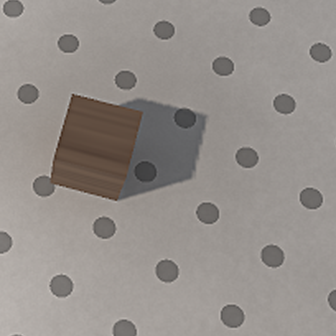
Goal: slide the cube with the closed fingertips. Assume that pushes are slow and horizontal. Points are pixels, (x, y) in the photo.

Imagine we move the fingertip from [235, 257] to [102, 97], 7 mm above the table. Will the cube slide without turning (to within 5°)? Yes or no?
No
